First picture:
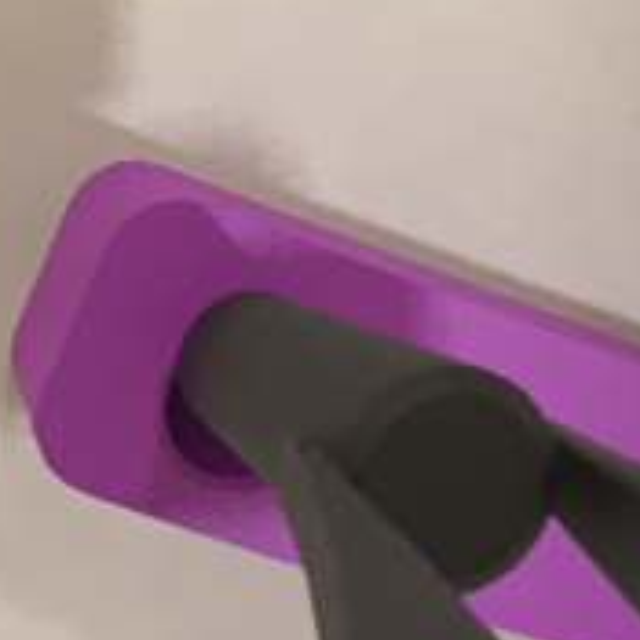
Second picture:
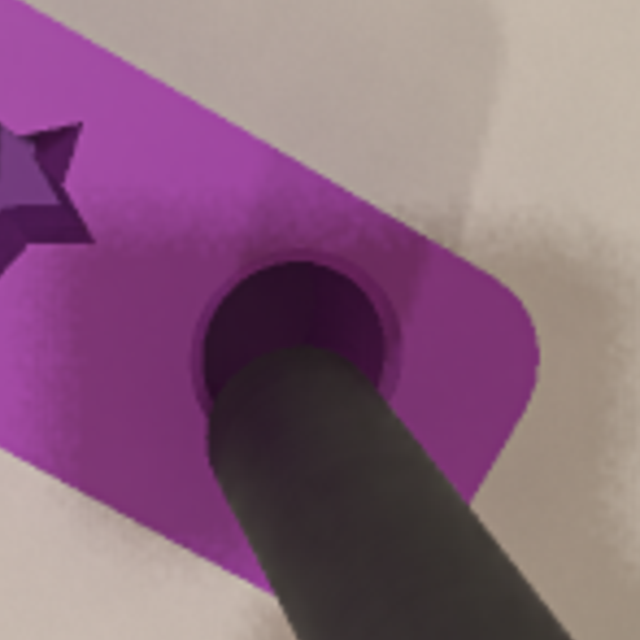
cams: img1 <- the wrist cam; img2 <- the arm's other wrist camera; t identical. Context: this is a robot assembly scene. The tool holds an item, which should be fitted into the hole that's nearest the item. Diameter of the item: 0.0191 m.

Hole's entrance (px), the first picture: (241, 409)
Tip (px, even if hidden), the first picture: (248, 362)
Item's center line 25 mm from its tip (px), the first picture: (285, 385)
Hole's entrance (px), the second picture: (297, 357)
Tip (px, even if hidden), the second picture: (290, 426)
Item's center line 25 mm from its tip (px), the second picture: (349, 518)
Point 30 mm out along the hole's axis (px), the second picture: (366, 416)
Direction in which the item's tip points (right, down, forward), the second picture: [-0.03, -0.20, 0.98]
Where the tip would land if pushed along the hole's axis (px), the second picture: (286, 421)
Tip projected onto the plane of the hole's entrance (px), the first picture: (244, 357)
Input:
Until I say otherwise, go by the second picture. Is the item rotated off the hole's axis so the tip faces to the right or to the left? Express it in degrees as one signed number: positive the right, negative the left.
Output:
-1
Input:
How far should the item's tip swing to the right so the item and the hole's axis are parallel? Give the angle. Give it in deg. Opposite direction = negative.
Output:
+1
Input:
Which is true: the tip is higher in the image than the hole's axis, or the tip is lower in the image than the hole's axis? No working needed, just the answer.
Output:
Lower
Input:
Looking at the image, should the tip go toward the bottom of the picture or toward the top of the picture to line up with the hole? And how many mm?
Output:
Up, 7 mm
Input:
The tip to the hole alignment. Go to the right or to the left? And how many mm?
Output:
Right, 1 mm
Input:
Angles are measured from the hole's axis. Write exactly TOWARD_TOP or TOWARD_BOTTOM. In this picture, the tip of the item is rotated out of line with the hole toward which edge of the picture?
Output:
TOWARD_TOP
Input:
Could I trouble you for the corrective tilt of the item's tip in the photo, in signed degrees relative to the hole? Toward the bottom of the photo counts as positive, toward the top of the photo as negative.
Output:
+8°
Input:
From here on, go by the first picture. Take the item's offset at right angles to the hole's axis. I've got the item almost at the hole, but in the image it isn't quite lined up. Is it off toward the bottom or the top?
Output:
top
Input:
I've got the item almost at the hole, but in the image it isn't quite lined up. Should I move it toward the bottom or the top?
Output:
bottom
